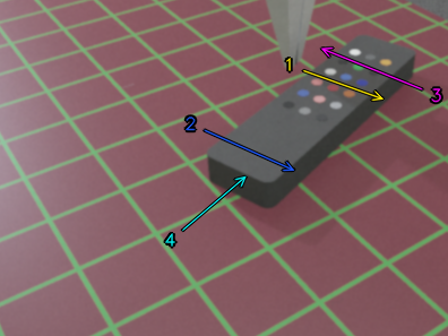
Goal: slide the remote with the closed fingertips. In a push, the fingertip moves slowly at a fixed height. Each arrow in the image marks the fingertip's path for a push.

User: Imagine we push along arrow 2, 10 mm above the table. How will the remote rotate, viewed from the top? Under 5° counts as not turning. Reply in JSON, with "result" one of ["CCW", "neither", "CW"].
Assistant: {"result": "CCW"}
